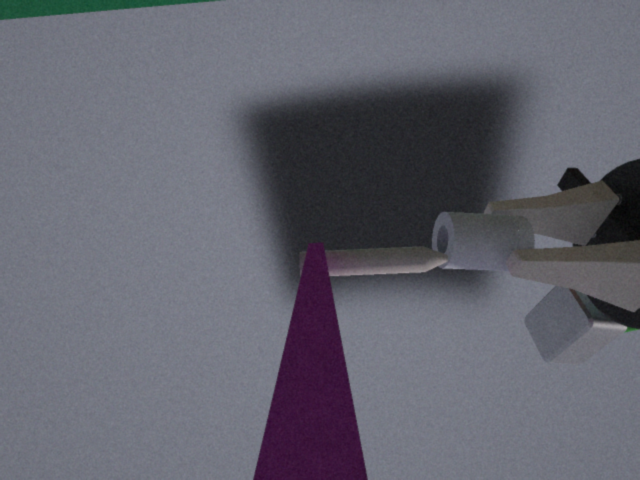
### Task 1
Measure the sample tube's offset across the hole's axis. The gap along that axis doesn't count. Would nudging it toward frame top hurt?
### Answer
No
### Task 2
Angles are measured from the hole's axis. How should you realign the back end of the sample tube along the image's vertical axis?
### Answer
Tilt it up
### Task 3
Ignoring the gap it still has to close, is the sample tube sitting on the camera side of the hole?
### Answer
Yes
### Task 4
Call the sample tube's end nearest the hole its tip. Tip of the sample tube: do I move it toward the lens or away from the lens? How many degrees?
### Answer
Away from the lens, 7.0°
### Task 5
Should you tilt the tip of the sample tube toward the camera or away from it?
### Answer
away
